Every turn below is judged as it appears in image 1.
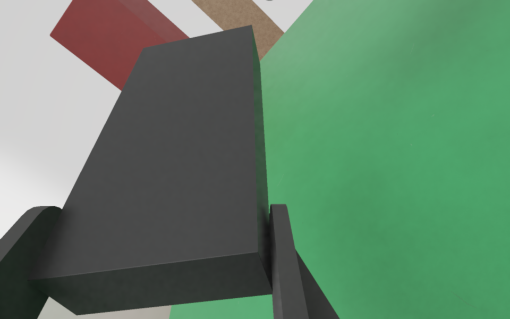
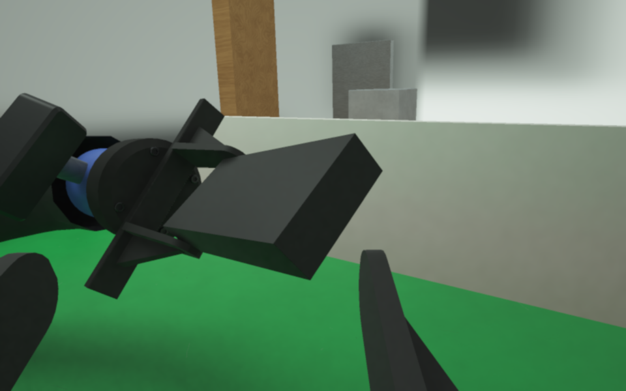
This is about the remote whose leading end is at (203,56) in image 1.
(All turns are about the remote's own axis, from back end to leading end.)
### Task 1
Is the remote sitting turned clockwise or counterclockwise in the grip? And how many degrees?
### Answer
counterclockwise, 12 degrees
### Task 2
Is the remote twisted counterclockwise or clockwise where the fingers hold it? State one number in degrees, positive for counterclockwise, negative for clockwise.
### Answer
12
